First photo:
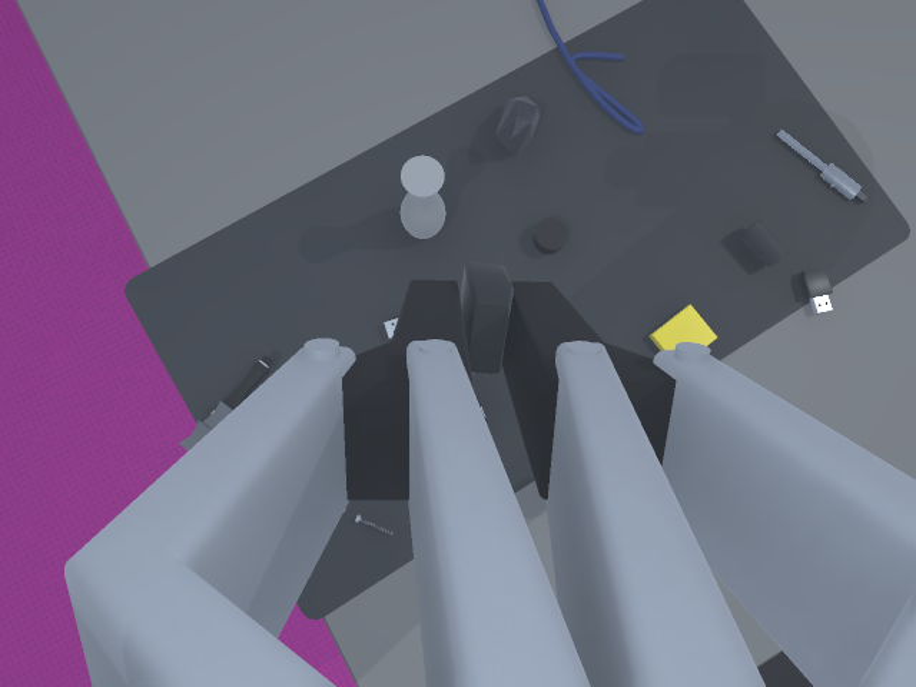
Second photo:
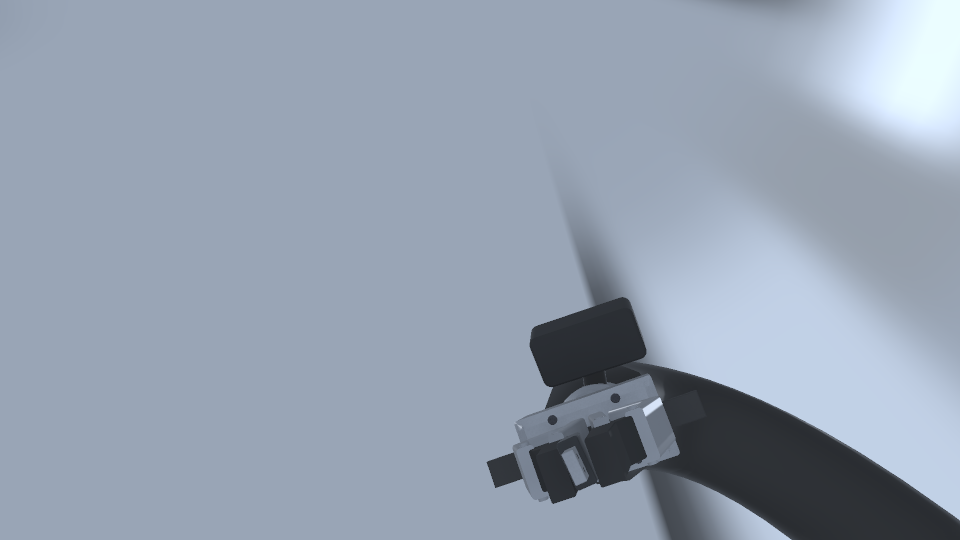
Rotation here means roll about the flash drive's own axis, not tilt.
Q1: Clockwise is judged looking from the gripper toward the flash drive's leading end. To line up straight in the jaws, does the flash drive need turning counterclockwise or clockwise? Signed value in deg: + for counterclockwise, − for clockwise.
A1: +6
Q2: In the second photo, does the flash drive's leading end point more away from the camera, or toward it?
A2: Toward
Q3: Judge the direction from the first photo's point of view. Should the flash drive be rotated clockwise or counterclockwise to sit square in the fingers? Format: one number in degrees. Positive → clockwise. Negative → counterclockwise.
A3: -6
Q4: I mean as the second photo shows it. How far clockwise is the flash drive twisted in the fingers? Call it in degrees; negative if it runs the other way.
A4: -6
